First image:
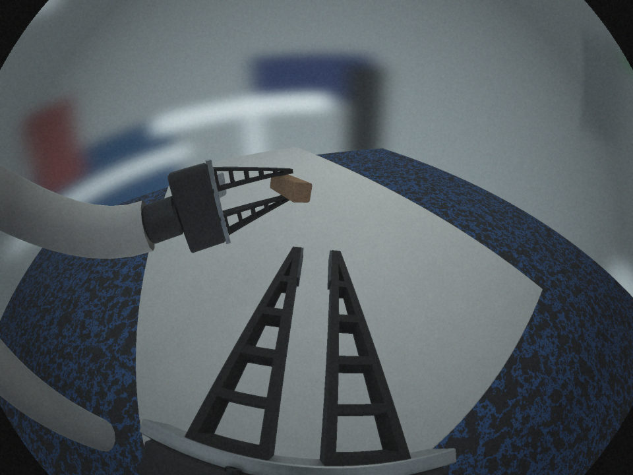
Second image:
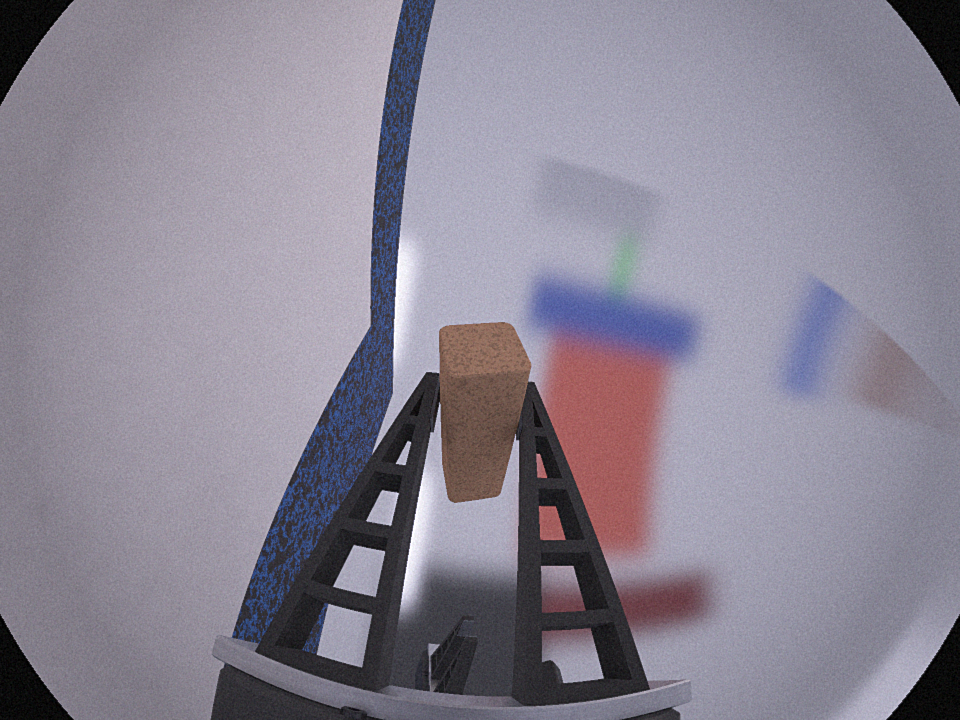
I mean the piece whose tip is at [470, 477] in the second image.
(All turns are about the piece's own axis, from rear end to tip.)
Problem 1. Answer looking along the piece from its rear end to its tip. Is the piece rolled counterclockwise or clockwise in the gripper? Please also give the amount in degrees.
counterclockwise, 15°
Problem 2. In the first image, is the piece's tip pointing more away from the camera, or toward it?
toward
